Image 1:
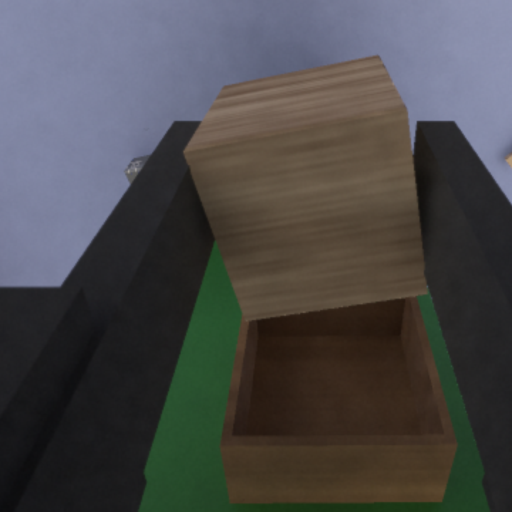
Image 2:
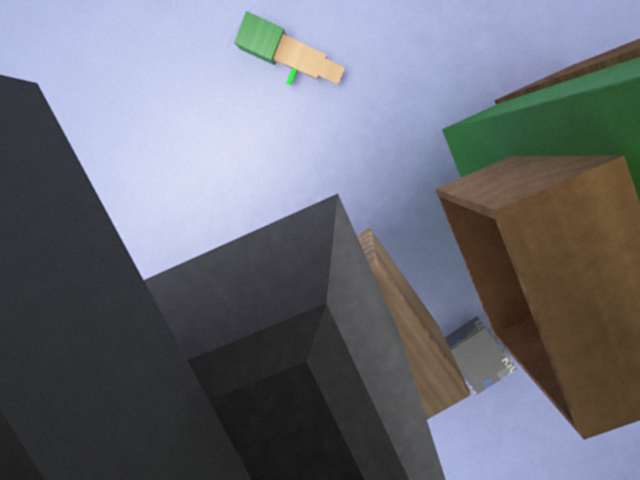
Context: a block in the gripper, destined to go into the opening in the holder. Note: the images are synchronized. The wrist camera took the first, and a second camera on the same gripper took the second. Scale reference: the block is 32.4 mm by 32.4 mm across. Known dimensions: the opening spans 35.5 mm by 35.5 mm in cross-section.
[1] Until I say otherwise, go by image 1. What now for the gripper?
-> Swing the block's tail end 11.5° to the right, pivoting on its leading end. Move the block 12.1 mm toward the viewer. Then push it straight in.

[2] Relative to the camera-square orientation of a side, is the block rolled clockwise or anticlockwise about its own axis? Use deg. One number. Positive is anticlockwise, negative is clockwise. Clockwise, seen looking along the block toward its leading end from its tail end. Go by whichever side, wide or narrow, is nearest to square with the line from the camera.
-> -5.9

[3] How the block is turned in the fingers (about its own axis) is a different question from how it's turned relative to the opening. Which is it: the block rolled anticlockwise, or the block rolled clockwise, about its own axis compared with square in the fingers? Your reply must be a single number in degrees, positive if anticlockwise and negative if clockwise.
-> -0.2
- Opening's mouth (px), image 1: (333, 349)
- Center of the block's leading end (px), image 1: (332, 254)
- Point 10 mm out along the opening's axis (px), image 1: (334, 313)
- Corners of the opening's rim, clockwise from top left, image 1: (254, 288), (407, 287), (444, 434), (231, 436)
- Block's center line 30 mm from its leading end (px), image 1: (301, 118)
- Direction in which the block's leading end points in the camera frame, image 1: [0.20, 0.86, 0.47]
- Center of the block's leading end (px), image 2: (413, 298)
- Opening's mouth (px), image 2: (494, 290)
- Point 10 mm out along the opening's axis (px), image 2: (445, 309)
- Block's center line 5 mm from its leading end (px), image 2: (394, 310)
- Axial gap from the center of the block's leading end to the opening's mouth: 14.5 mm
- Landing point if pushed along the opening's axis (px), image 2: (475, 273)
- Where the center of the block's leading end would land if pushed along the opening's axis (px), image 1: (331, 305)
